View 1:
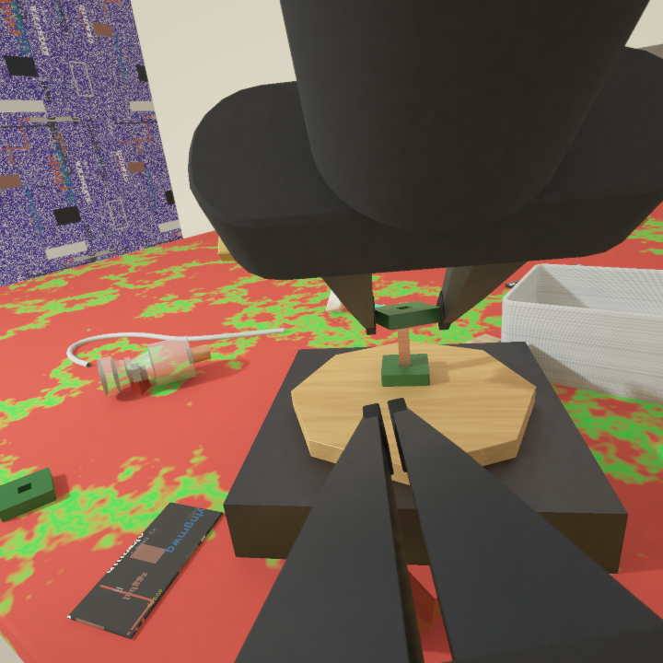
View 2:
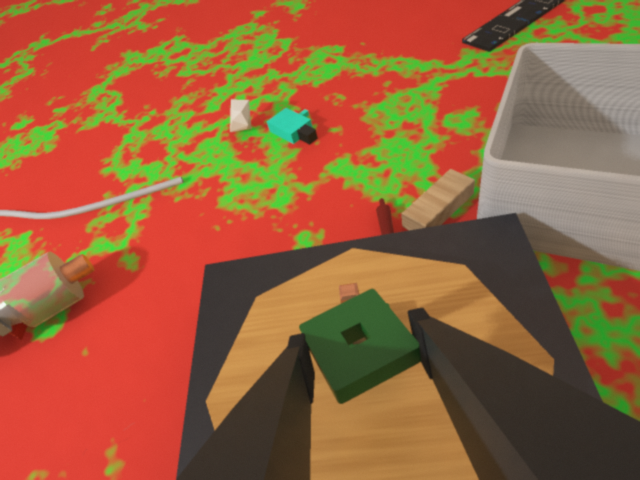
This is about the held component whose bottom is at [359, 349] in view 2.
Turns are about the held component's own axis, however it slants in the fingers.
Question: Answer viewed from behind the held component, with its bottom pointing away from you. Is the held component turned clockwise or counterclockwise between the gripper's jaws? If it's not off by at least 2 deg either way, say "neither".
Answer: Counterclockwise
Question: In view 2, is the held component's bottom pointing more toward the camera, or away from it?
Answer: Away
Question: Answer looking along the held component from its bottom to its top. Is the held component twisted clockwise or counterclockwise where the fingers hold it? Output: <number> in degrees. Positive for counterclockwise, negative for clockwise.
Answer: -18
